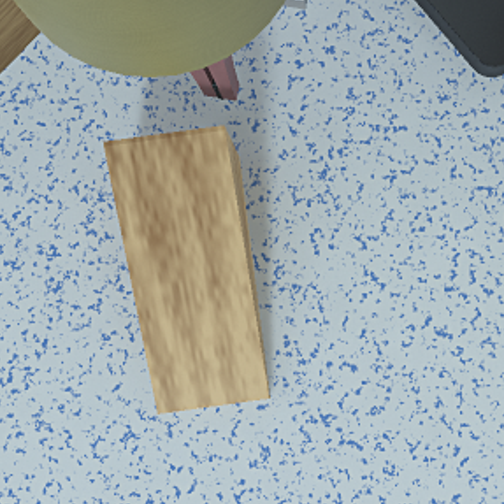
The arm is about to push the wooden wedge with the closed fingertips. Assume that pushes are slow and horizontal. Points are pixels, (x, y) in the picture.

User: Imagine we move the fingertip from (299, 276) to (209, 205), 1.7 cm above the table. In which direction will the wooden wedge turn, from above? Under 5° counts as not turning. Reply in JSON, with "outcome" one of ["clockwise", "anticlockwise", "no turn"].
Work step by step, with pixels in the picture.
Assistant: In the picture, it goes mostly left.
The center of mass is at (189, 242).
The push's line passes above the center of mass.
Pushing left, above the center of mass, turns it counterclockwise.
Answer: {"outcome": "anticlockwise"}
